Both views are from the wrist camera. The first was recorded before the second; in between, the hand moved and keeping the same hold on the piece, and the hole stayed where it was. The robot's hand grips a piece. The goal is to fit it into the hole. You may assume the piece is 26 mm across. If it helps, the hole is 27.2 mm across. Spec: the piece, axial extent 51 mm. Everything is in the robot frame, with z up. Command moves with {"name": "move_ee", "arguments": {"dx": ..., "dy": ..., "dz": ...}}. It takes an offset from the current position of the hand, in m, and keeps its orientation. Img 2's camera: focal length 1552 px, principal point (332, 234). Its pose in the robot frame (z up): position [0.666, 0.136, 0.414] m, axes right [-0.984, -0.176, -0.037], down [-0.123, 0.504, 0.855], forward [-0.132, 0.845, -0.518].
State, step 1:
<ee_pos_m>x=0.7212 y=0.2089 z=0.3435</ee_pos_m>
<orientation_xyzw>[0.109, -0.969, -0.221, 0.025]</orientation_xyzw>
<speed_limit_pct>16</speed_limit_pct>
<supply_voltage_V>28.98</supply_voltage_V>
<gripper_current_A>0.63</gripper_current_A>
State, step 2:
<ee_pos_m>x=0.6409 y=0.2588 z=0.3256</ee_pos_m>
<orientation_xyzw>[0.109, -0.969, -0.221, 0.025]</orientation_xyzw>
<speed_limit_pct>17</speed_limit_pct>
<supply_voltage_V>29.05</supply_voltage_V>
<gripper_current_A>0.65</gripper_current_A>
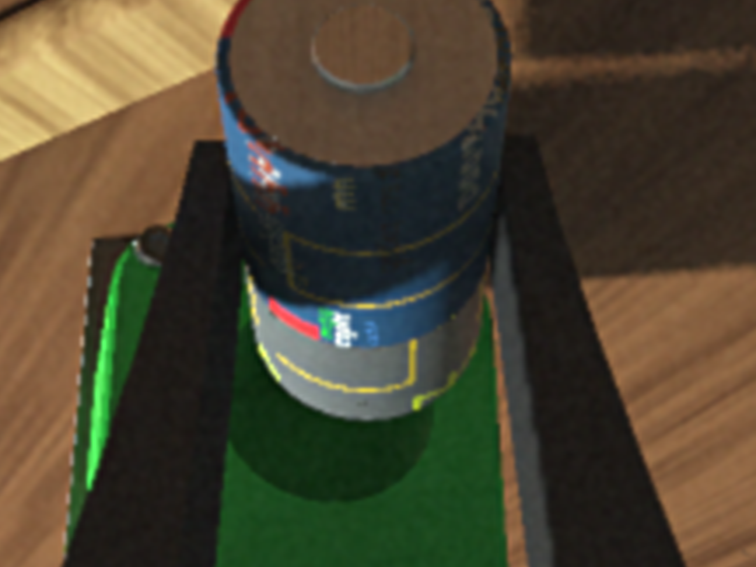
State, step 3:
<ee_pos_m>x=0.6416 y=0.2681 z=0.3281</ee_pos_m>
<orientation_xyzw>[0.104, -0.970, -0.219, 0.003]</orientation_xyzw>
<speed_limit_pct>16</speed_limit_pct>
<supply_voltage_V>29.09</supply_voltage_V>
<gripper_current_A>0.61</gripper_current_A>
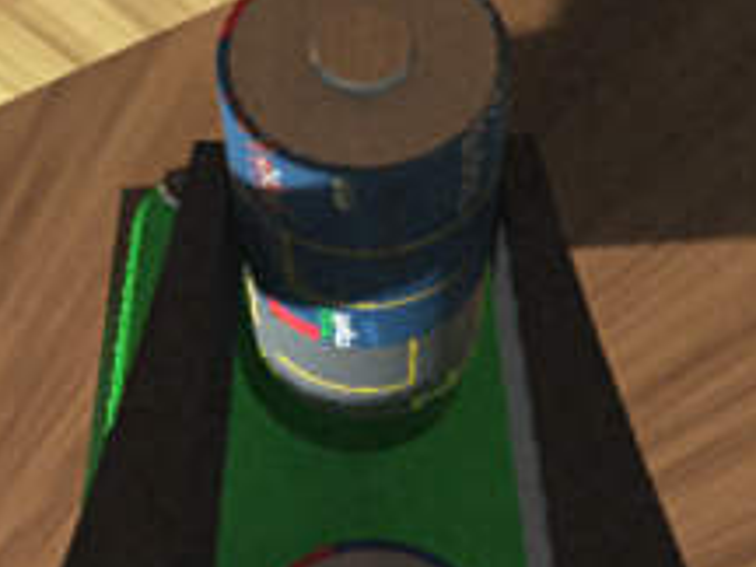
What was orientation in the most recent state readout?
[0.104, -0.970, -0.219, 0.003]
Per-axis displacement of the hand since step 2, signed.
x=0.0007 y=0.0093 z=0.0025
